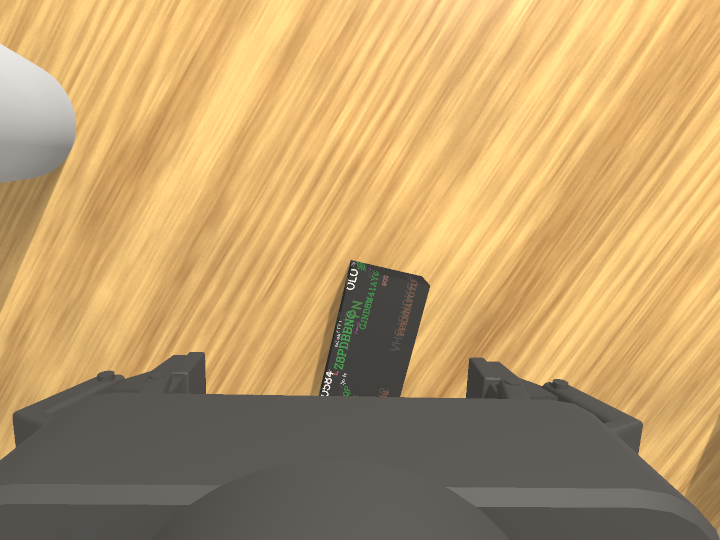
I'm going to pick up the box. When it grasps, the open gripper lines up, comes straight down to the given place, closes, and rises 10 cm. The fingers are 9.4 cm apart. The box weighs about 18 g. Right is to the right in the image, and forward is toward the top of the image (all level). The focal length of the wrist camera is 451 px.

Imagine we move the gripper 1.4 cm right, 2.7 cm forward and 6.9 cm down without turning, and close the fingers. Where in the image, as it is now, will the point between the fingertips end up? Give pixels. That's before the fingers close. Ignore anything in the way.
[367, 275]

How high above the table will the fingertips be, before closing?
0.4 cm

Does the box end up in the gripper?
Yes
